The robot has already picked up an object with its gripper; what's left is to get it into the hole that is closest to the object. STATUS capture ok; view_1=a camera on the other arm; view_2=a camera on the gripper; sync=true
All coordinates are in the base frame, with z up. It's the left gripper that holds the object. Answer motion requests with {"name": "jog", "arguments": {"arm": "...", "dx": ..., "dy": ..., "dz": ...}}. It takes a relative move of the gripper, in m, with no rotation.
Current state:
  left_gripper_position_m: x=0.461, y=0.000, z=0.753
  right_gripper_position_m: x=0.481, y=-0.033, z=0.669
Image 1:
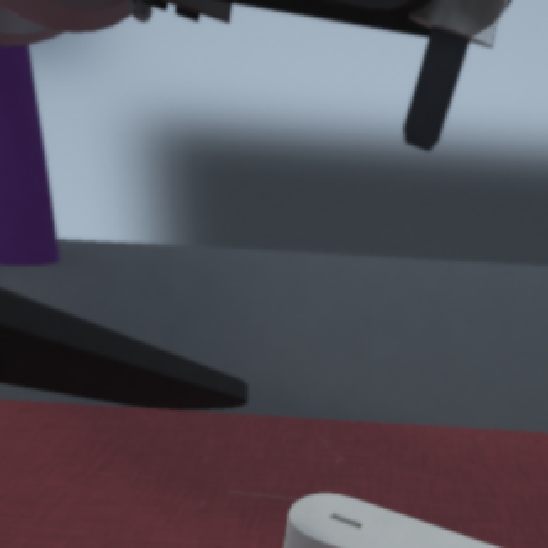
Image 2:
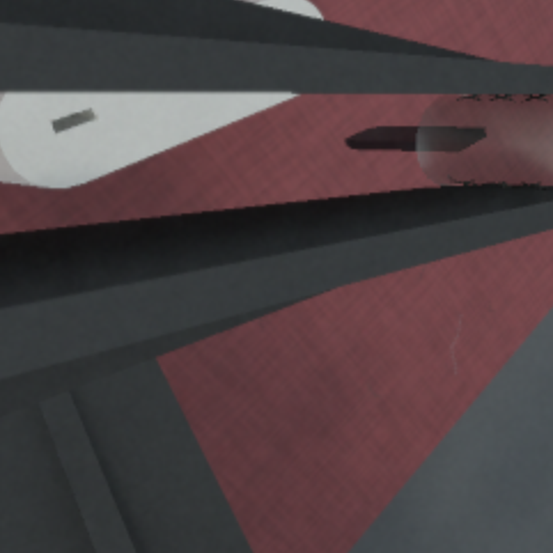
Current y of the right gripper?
-0.033 m
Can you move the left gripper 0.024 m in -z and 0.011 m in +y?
{"name": "jog", "arguments": {"arm": "left", "dx": 0.000, "dy": 0.011, "dz": -0.024}}
